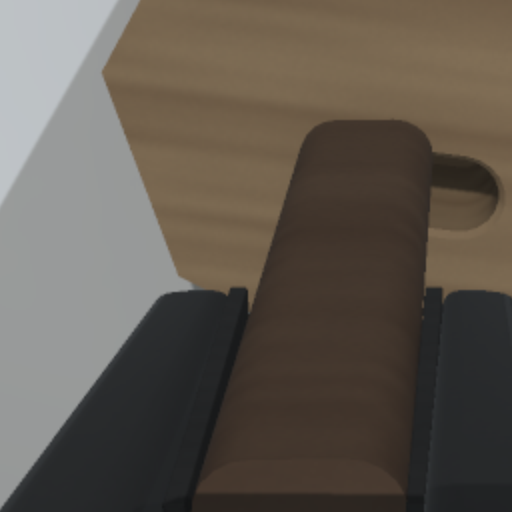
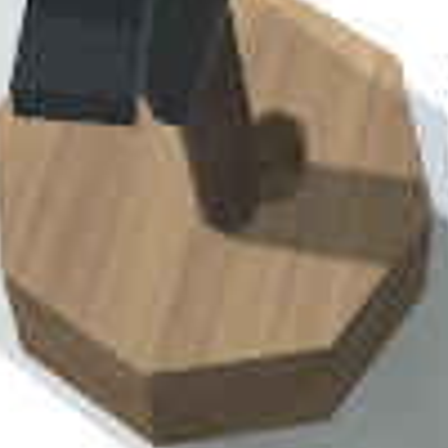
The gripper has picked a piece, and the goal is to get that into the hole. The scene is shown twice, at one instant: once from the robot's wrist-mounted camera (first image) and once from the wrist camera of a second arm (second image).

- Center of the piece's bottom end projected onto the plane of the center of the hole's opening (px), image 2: (231, 194)

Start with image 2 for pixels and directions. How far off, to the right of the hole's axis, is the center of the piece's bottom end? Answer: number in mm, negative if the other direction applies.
-6.9

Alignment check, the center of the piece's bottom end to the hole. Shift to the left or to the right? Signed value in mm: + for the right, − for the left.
6.9

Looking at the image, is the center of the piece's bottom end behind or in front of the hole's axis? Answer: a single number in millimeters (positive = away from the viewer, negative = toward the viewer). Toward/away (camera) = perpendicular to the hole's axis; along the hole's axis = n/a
-6.4

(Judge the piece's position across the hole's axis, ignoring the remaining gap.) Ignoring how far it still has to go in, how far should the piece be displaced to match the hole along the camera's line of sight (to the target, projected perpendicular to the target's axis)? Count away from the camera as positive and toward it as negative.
+6.4 mm
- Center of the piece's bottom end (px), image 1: (366, 156)
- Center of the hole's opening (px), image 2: (274, 154)
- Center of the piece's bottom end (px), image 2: (231, 187)

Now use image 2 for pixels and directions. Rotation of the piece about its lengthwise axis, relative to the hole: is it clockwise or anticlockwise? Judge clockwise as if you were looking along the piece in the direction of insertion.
Anticlockwise

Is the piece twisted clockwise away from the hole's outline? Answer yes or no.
No
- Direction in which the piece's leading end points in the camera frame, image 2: [0.10, 0.63, 0.77]

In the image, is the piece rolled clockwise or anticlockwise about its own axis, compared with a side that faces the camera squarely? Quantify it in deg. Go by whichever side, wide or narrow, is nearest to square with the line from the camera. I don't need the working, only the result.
17 deg clockwise
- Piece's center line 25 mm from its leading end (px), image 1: (350, 242)
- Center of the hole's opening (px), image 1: (431, 194)

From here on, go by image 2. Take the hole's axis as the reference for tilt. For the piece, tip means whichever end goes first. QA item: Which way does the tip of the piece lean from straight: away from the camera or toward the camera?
The tip leans 2° toward the camera.

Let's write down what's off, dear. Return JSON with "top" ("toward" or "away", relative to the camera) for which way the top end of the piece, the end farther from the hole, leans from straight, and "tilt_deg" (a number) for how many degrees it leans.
{"top": "away", "tilt_deg": 2}
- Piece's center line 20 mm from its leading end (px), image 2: (215, 119)
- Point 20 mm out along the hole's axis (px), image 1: (424, 278)
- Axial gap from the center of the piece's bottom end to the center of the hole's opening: 2.1 mm

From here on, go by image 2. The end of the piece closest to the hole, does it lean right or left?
It leans right.

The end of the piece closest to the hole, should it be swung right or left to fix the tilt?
It should be swung left.
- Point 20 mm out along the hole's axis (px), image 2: (272, 88)
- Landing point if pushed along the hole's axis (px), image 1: (368, 148)

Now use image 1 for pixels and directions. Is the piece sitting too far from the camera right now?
No

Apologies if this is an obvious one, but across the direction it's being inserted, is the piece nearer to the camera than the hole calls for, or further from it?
nearer
